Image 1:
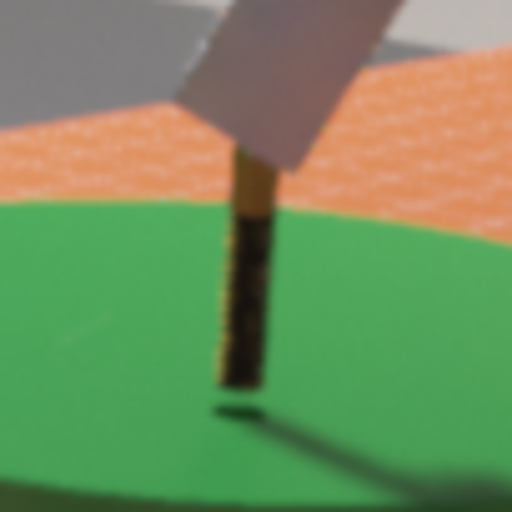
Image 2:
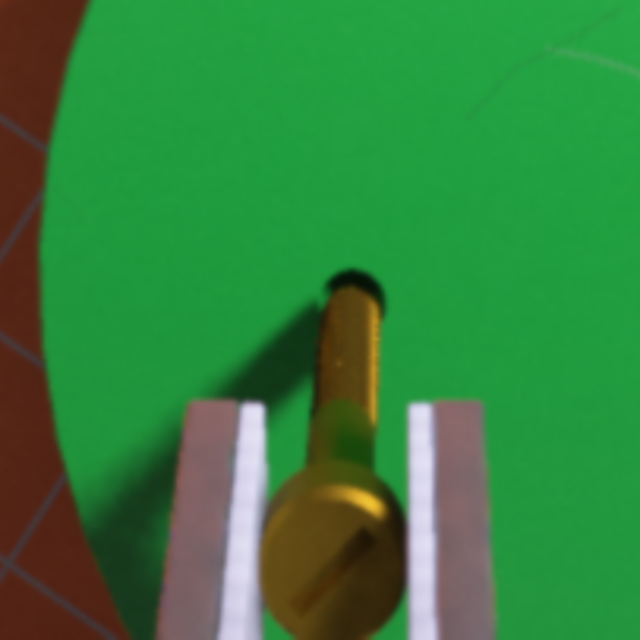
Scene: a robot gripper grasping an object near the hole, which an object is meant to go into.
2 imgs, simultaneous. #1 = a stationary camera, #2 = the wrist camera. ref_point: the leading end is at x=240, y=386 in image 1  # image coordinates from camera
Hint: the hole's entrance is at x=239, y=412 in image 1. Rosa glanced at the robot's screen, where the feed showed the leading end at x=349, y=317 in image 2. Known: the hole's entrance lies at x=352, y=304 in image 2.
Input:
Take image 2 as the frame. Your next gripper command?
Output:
It's lined up and straight, so guide it straight in.
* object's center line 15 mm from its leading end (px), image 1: x=250, y=239
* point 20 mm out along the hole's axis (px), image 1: x=253, y=216
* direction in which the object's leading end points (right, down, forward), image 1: [-0.08, 0.97, 0.23]
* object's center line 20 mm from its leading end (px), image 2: x=340, y=449
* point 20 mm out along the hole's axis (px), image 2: x=344, y=430
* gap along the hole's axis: 3 mm
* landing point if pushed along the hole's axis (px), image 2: x=350, y=303
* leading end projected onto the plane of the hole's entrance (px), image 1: x=238, y=412
